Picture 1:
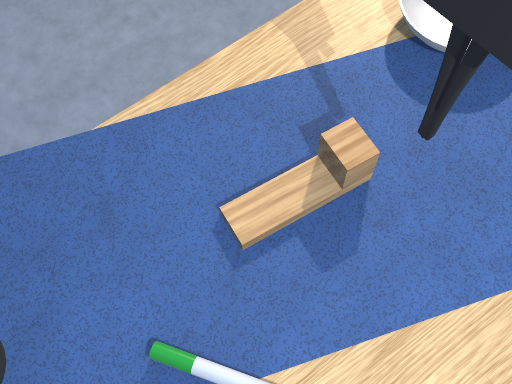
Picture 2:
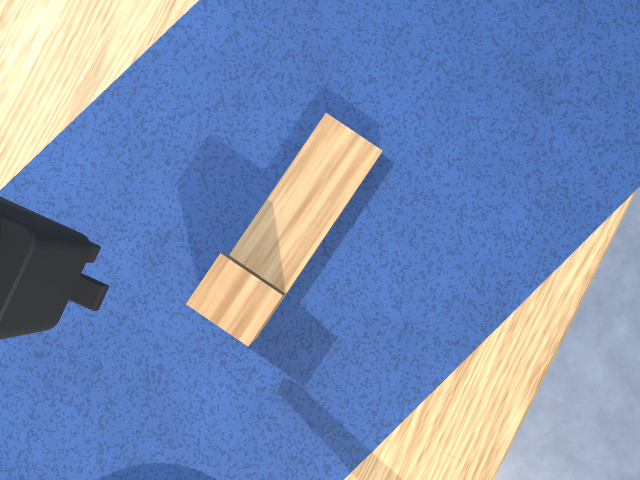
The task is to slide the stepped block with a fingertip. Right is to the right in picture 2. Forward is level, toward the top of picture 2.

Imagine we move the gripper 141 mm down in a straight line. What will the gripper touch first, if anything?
Nothing
